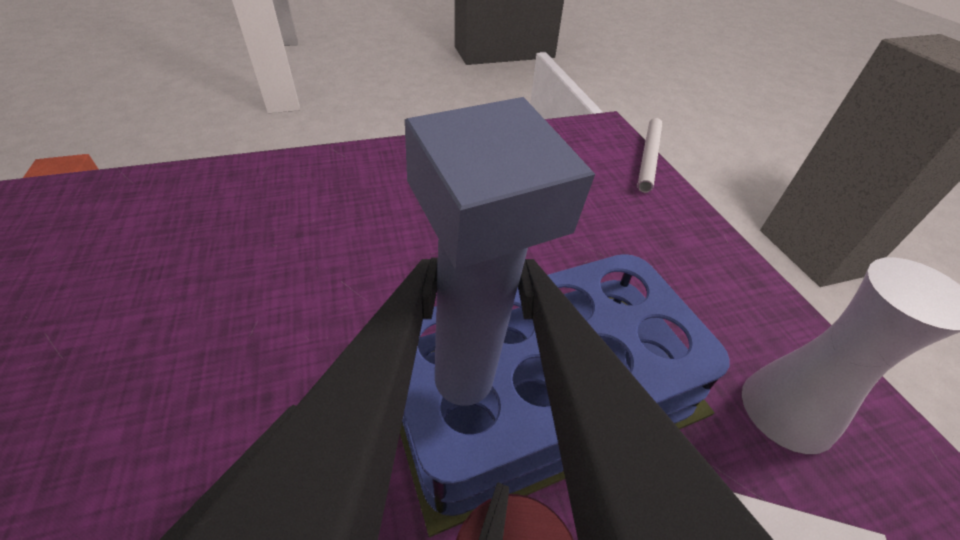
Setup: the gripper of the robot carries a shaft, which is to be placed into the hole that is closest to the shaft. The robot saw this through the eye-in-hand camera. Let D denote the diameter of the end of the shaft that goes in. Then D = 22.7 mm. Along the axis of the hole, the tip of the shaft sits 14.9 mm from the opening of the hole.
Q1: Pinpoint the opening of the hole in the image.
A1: [469, 404]

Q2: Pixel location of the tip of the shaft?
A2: [463, 379]

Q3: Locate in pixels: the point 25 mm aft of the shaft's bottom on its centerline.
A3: [468, 347]

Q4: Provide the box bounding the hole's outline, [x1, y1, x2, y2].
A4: [440, 378, 498, 433]

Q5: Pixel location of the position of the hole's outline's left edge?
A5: [440, 403]

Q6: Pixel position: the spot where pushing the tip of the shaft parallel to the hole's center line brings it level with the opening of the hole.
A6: [463, 397]

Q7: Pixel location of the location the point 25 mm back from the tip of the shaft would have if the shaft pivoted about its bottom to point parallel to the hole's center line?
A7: [464, 342]

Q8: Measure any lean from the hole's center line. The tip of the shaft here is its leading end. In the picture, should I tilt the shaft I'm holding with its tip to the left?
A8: No

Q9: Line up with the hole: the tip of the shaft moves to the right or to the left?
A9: right

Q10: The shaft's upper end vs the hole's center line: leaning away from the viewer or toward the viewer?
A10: toward

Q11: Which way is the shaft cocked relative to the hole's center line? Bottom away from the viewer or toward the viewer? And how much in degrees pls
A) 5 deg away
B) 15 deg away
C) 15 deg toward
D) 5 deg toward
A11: A

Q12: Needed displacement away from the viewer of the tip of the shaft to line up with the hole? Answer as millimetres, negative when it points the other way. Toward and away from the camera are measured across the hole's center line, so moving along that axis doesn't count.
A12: -3.1

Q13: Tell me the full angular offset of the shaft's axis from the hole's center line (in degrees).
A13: 5
